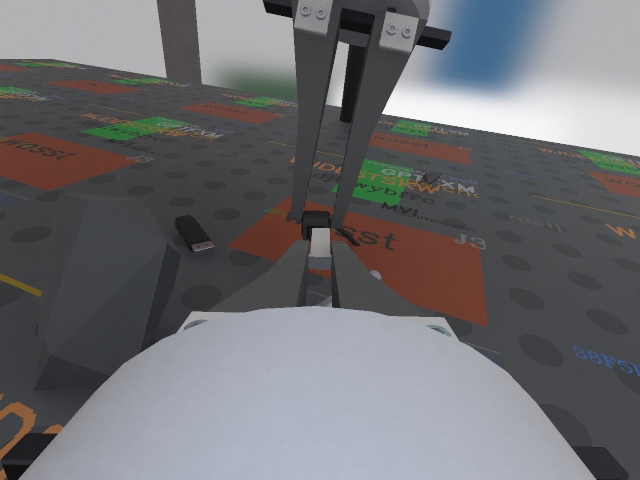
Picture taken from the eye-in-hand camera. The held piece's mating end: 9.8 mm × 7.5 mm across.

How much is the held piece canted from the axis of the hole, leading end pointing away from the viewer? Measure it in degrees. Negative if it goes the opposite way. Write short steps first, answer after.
If it were straight, the held piece would be seen about 17° from end-on
It's seen about 35° from end-on
Its tail end leans 35 - 17 = 18° away from the viewer, so its leading end points toward the viewer
Final answer: -18
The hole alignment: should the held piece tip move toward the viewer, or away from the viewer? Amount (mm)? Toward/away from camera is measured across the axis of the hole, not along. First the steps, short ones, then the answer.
Leading end at [321, 233], hole at [315, 232]
Gap along the axis ≈ 1.8 mm
Pushed straight in, it lands at [321, 232]
Its miss has a component of 0.6 px toward the viewer
Scale that way ≈ 1.7 px/mm
Offset = 0.6 / 1.7 = 0.4 mm
Final answer: away, 0.4 mm
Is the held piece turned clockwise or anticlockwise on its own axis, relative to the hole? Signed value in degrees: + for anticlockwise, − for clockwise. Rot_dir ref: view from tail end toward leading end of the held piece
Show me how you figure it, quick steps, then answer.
Across its leading end, its midline runs from [312, 233] to [329, 233]
Matched to the hole, that would run from [312, 233] to [329, 233]
So it's rolled about 0°
Final answer: 0
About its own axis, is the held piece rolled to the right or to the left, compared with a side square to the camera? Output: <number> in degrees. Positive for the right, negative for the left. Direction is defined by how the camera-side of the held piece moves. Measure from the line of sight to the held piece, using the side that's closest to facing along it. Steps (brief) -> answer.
Across its leading end, its midline runs from [312, 233] to [329, 233]
Square to the camera, that would run from [312, 232] to [329, 233]
So it's rolled about 1° to the left
Final answer: -1
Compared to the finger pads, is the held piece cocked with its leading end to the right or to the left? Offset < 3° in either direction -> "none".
none
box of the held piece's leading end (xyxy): [312, 227, 330, 238]
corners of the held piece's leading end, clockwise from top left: [312, 227], [330, 227], [329, 238], [312, 238]
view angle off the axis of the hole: 17°
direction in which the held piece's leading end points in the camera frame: [0.02, -0.59, 0.81]
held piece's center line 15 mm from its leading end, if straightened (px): [320, 241]
